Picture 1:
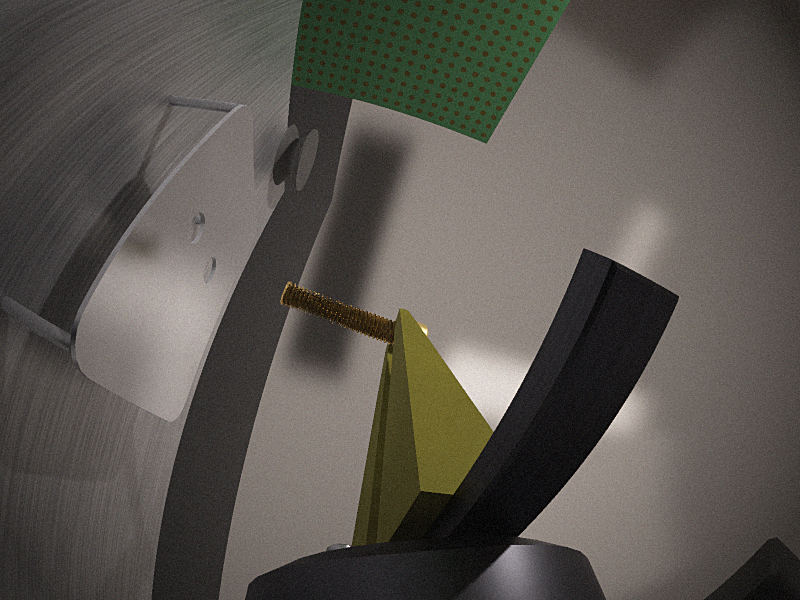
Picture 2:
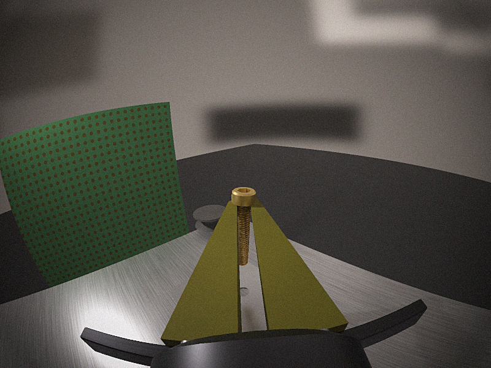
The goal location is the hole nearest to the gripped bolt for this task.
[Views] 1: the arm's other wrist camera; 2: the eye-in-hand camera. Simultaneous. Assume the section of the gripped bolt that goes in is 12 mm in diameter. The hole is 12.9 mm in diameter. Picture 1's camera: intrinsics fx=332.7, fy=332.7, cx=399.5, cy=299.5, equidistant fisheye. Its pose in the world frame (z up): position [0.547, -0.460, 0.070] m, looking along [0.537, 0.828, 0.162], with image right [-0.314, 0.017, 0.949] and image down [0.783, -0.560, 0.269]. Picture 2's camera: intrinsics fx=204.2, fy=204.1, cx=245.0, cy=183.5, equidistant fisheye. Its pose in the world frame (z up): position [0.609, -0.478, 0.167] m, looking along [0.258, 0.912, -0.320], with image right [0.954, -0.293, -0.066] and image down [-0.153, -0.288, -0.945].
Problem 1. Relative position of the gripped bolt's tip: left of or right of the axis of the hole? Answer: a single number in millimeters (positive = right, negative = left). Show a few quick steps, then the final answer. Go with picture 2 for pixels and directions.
Tip at (241, 262), hole at (243, 291)
Gap along the axis ≈ 38.3 mm
Pushed straight in, it lands at (244, 289)
Its miss has a component of 1.7 px right
Scale that way ≈ 0.99 px/mm
Offset = 1.7 / 0.99 = 1.7 mm
Final answer: 1.7
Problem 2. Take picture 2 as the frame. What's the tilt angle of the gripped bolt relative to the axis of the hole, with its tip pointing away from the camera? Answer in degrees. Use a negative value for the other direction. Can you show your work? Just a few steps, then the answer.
If it were straight, the gripped bolt would be seen about 50° from end-on
It's seen about 50° from end-on
Its back end leans 50 - 50 = 0°
Final answer: 0
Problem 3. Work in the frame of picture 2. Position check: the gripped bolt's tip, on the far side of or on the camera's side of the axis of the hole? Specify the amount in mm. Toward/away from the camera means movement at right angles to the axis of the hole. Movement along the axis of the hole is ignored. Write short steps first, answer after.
Picture 2: tip at (241, 262), hole at (243, 291)
Picture 1: tip at (284, 292), hole at (210, 270)
Let g be the gap along the axis, d the offset away from picture 2's camera, and s the offset to the right in picture 2
s ≈ 1.7 mm
In picture 2 it looks 27.5 mm out along the axis: 0.66 g + 0.75 d = 27.5
In picture 1 it looks 36.5 mm out along the axis: 0.92 g + 0.36 d + 0.17 s = 36.5
Solving: g = 38.1 mm, d = 3.1 mm
Final answer: Far side, 3.1 mm
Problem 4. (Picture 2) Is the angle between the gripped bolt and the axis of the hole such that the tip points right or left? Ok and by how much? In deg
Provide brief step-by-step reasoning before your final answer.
Tip at (241, 262)
50 mm back along its center line: (243, 213)
If it were straight, that would be at (237, 214)
The difference has a component of 6.3 px right
At about 1.25 px/mm, that's 6.3 / 1.25 = 5.0 mm
Its back end leans asin(5.0 / 50) = 6° that way, so its tip points left
Final answer: Left, 6 degrees
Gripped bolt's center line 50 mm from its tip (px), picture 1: (383, 329)
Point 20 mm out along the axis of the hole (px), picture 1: (247, 281)
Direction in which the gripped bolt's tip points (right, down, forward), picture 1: [-0.91, -0.35, -0.21]
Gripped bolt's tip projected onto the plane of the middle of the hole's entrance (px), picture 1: (212, 271)
